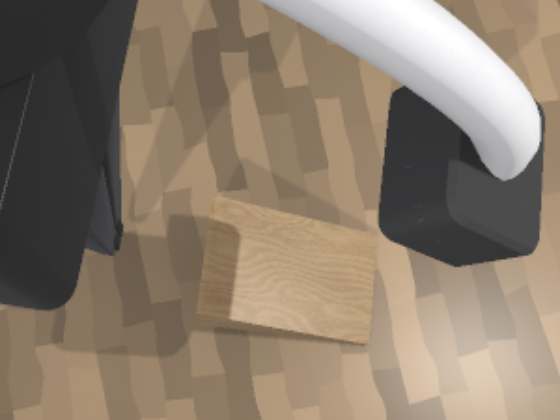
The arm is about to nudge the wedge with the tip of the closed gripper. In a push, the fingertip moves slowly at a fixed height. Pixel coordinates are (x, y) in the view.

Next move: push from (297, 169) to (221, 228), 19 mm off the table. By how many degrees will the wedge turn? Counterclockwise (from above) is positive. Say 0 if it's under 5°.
32
